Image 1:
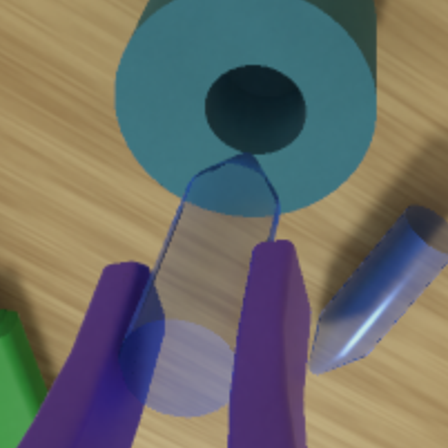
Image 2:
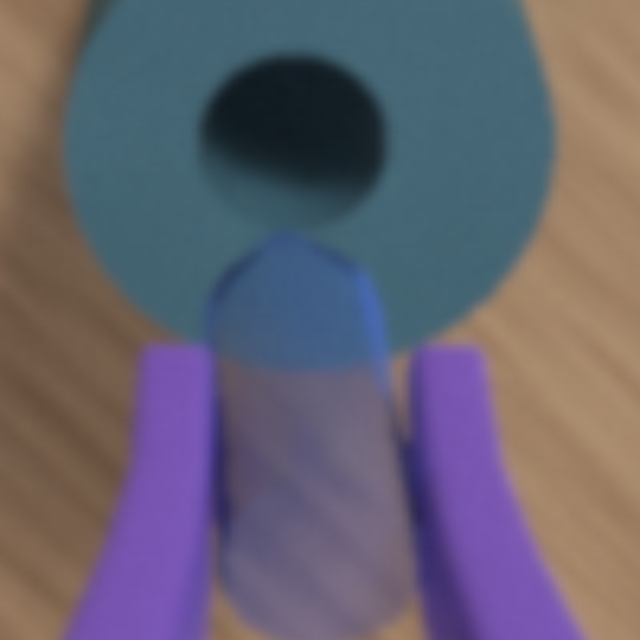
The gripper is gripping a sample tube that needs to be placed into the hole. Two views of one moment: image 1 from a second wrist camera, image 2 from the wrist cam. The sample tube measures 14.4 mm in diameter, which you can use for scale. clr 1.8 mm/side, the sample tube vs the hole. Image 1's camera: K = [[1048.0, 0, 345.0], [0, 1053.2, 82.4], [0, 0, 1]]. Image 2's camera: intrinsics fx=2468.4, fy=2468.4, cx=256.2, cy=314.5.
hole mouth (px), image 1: (255, 110)
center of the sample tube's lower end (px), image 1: (246, 162)
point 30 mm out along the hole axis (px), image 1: (235, 208)
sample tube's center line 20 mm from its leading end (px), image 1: (223, 233)
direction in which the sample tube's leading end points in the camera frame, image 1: [0.08, -0.43, 0.90]
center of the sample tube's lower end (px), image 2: (284, 250)
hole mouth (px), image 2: (292, 144)
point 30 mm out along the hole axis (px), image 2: (297, 278)
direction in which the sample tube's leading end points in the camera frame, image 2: [-0.04, -0.47, 0.88]
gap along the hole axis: 20.2 mm
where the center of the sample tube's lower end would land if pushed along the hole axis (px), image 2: (281, 162)
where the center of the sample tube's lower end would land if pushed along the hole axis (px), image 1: (258, 100)
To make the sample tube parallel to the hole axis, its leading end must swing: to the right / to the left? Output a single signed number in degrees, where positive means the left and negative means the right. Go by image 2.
-2
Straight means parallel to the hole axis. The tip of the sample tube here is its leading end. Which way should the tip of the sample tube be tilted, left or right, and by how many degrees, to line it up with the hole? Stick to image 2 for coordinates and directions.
Right, 2 degrees
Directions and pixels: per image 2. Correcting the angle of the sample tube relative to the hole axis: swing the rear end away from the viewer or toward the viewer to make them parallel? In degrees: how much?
3° toward
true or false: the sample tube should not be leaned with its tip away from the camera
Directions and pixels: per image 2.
false
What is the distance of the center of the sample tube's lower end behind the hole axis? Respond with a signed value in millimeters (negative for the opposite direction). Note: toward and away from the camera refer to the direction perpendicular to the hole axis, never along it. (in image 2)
1.8
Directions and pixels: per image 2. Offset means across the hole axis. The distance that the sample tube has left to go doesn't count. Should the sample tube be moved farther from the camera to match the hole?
No
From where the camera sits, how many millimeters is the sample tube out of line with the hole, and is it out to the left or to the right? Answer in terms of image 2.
1.1 mm, to the left
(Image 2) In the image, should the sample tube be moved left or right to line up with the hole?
Right
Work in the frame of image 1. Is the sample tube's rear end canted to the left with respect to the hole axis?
yes
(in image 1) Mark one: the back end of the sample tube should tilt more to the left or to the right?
right
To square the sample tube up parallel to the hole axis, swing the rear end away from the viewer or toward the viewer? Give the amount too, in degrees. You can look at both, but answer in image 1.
1° away
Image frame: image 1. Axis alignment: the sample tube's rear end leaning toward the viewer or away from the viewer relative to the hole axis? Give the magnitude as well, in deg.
1° toward
